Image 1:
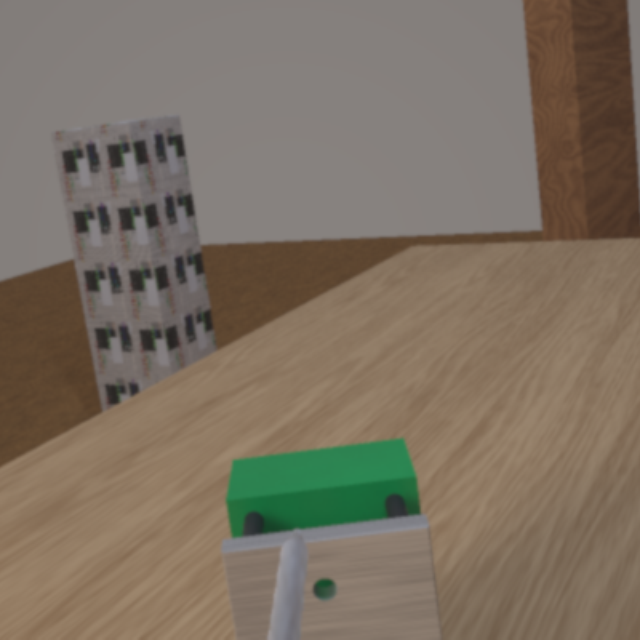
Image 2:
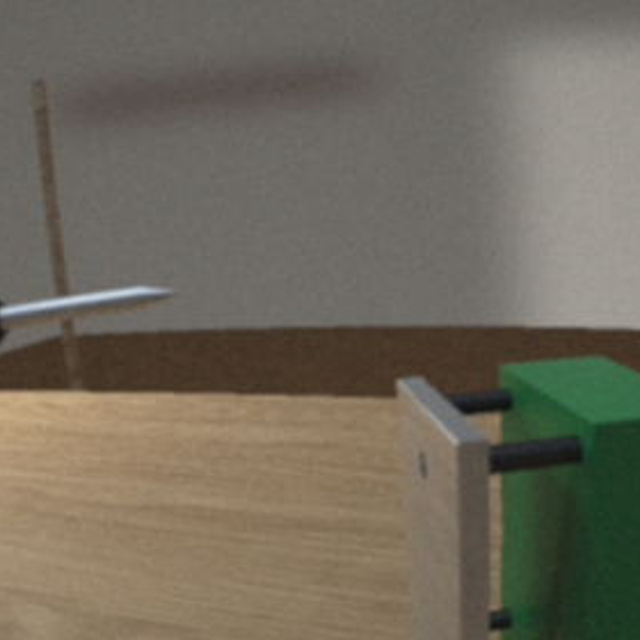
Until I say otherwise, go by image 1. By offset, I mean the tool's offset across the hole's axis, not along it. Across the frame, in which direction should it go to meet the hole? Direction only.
right

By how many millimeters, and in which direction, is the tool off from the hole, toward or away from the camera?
36.6 mm toward the camera

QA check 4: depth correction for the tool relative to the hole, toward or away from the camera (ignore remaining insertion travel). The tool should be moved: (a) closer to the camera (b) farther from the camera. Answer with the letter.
b

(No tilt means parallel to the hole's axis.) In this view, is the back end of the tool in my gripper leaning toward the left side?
Yes

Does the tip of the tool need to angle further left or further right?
Further left

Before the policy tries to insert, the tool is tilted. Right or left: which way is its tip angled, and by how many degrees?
Right, 3.9 degrees
